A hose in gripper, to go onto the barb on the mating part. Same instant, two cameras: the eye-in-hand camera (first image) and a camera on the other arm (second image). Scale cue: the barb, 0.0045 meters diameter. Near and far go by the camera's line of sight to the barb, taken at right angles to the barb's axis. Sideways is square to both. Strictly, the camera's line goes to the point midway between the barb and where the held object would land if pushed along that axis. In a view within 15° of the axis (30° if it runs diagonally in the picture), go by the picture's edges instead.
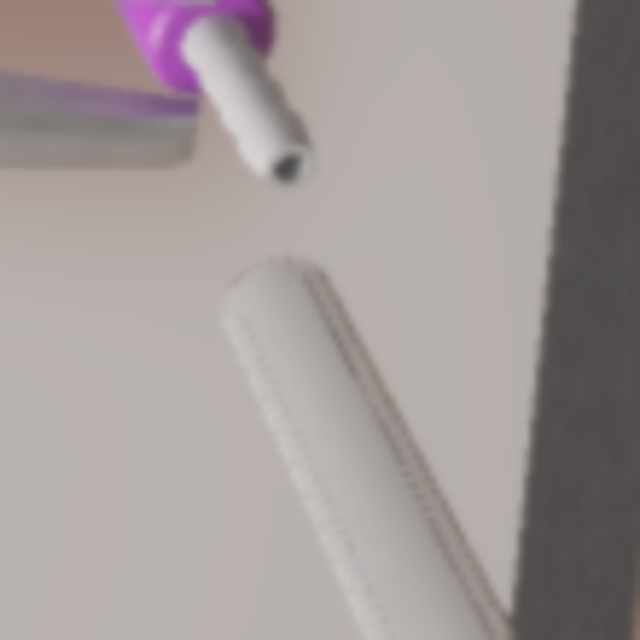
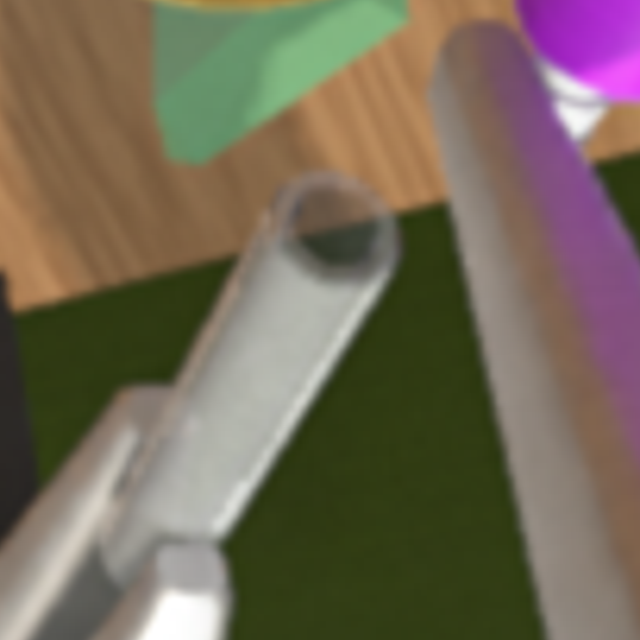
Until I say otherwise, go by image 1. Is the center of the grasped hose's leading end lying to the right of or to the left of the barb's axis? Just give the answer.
Left

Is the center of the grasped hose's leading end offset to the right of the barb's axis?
No

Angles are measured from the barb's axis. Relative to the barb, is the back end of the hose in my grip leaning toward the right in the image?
No

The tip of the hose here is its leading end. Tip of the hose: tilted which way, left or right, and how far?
2° to the right

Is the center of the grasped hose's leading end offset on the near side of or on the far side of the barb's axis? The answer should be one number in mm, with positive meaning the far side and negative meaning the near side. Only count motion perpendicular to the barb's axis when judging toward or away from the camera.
6.9

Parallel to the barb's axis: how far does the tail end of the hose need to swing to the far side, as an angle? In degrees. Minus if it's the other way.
-1
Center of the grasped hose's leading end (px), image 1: [276, 300]
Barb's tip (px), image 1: [291, 168]
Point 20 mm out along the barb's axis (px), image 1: [391, 334]
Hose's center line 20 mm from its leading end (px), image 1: [367, 487]
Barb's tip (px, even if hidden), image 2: [499, 195]
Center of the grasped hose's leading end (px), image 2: [335, 226]
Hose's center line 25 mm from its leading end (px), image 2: [232, 406]
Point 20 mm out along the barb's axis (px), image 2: [407, 344]
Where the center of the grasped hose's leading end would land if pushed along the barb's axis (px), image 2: [346, 204]
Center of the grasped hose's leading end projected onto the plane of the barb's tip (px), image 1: [264, 279]
